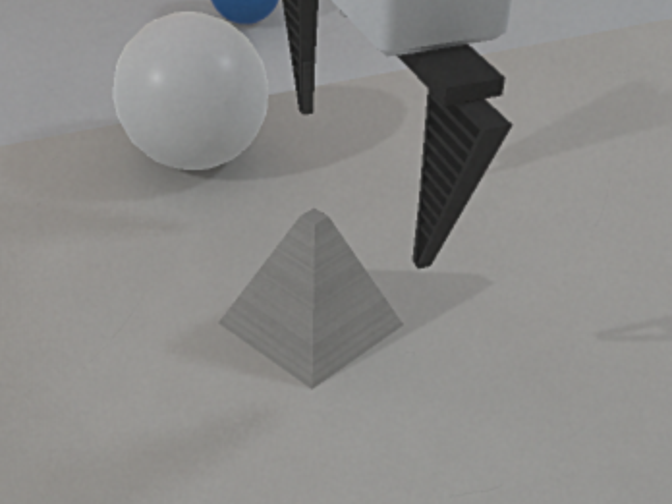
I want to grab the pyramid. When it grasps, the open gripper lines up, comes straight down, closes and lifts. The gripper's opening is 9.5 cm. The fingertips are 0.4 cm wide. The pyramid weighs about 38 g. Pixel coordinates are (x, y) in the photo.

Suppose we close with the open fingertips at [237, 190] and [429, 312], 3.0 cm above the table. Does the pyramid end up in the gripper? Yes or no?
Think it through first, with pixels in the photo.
Way in: clear.
The fingers overlap it by 1.2 cm from their tips.
Width at the pads: 2.1 cm
Once gripped, the pads press on it about 25° from head-on.
Weight: about 38 g
Center of mass: [312, 294], 0.8 cm horizontally from the middle of where it's gripped
The pads can hold that.
Answer: Yes
